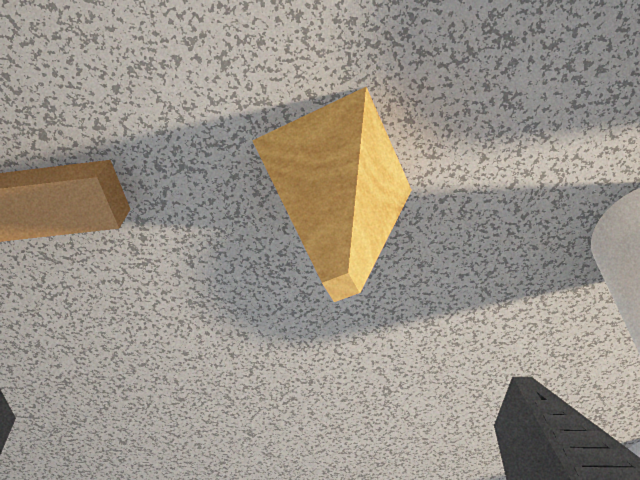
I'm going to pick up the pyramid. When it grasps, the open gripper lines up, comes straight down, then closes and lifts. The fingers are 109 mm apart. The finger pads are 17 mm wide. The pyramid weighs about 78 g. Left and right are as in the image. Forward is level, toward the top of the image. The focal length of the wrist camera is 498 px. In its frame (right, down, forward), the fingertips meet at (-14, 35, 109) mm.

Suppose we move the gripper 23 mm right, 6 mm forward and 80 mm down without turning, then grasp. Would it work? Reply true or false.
false
